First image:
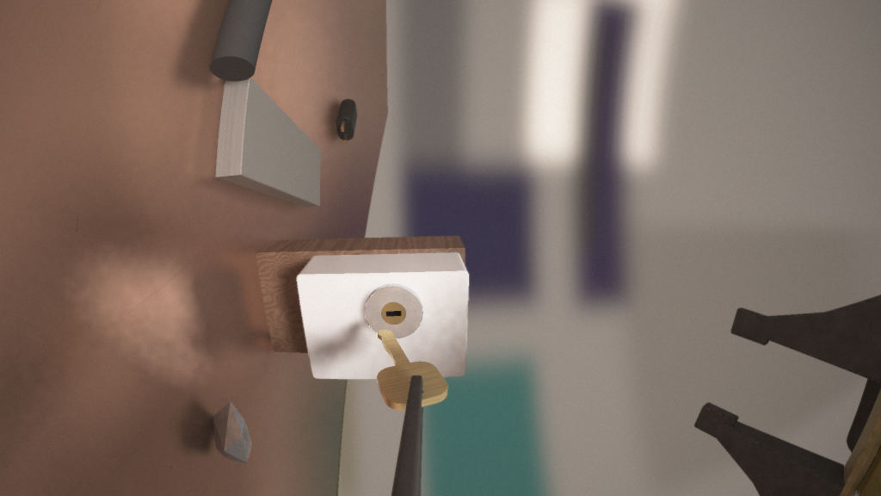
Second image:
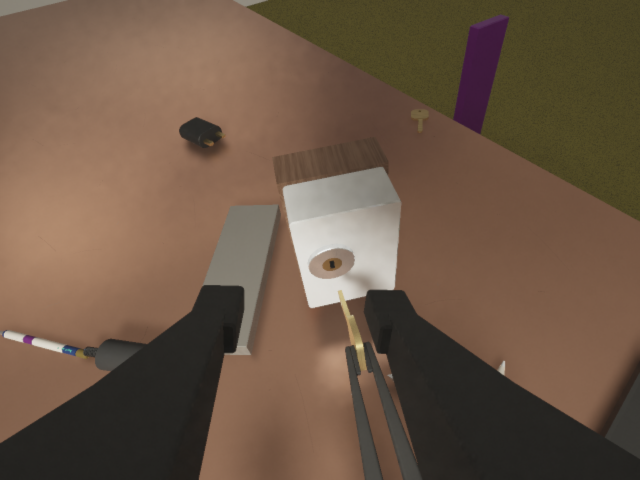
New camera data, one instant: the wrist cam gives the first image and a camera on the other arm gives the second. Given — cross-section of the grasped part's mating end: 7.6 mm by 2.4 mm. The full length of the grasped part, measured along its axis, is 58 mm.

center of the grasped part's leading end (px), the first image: (382, 331)
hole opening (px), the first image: (393, 313)
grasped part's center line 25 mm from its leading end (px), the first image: (396, 357)
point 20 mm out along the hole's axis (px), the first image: (392, 331)
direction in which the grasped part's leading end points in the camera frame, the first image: [-0.38, -0.26, 0.89]
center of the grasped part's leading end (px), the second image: (339, 292)
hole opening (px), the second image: (332, 264)
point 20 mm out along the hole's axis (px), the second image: (338, 288)
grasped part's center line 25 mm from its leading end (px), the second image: (348, 317)
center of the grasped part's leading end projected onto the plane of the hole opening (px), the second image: (333, 268)
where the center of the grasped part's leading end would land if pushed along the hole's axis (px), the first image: (384, 314)

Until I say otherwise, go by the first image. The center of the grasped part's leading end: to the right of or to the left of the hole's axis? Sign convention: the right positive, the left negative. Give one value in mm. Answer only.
-4.7

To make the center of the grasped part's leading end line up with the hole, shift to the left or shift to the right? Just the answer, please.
right

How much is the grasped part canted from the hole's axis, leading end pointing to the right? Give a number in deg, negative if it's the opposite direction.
-18

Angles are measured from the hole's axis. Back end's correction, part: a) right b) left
b

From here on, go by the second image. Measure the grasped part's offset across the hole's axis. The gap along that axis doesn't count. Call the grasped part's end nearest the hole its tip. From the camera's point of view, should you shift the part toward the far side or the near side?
The near side

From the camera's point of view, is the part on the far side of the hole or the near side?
The far side
